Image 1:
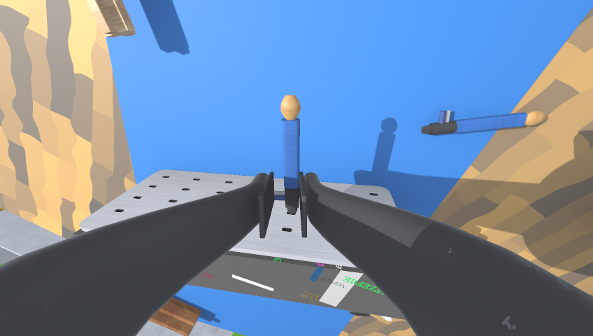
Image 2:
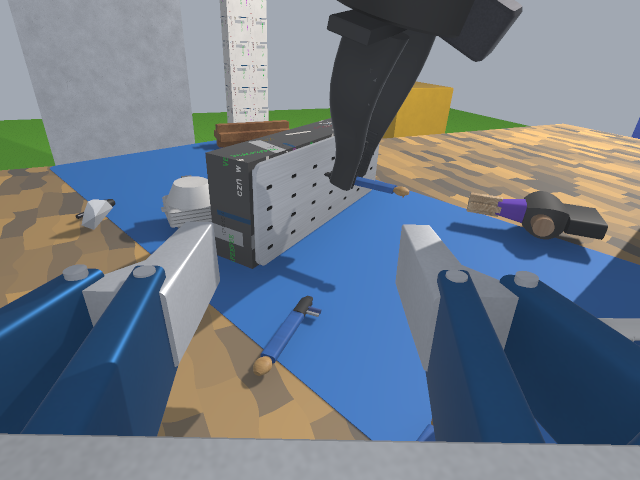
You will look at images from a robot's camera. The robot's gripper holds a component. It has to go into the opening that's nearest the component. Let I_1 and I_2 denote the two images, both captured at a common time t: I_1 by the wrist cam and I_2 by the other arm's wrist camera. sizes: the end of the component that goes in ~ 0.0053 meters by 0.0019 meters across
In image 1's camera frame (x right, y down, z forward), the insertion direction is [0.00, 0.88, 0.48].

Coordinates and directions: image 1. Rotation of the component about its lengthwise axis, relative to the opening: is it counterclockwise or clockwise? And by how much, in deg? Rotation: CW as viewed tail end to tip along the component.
Unclear from this view: probably between 4 degrees clockwise and 30 degrees counterclockwise. A closer look or another angle would help.
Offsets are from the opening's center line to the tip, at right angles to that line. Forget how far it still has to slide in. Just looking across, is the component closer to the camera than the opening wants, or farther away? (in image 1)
farther away
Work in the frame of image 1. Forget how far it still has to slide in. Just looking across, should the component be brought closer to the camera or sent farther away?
closer
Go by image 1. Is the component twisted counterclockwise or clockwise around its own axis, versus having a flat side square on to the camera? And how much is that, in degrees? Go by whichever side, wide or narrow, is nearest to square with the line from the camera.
Unclear from this view: somewhere between 14 degrees clockwise and 21 degrees counterclockwise. A closer look or another angle would help.
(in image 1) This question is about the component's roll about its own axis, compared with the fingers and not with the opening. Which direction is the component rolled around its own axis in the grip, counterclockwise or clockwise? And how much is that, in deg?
Can't tell exactly from this view: somewhere between 34 degrees clockwise and 0 degrees. I'd look again from closer, or from another side.
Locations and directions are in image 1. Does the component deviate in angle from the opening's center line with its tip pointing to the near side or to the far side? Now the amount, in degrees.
0 degrees
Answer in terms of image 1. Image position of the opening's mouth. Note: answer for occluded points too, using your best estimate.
(286, 229)
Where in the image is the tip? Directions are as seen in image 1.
(292, 212)
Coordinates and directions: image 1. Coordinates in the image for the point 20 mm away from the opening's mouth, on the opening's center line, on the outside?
(286, 201)
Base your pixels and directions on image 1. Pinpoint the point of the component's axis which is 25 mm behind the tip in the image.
(291, 173)
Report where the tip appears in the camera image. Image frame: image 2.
(325, 173)
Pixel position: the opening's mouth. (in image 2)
(315, 166)
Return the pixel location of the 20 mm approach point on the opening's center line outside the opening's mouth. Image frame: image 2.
(339, 171)
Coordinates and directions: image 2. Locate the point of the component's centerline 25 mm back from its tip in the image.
(356, 181)
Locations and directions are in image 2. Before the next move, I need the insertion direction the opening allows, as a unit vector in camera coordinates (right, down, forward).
[-0.86, -0.27, 0.43]
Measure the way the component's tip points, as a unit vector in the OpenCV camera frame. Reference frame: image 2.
[-0.86, -0.27, 0.43]
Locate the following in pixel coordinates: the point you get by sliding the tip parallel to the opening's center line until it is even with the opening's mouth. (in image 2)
(313, 170)
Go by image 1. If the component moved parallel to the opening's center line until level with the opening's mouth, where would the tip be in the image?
(292, 226)
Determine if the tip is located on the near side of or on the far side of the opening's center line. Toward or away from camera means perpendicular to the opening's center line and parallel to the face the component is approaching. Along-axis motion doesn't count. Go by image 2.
Near side
